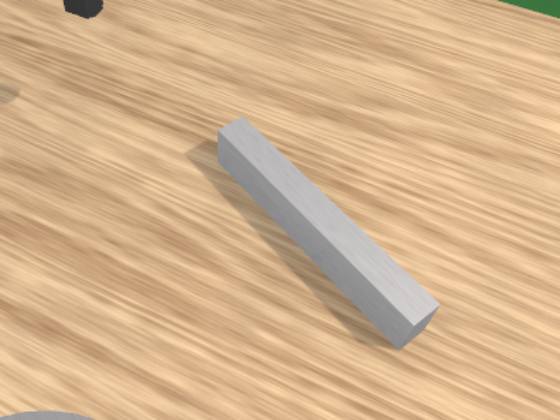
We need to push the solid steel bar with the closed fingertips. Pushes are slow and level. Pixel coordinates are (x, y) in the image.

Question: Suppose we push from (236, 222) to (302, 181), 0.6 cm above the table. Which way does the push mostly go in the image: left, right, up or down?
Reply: right

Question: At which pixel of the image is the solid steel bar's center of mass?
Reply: (314, 223)

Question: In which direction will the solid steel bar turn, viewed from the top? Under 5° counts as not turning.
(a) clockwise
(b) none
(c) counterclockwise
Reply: a
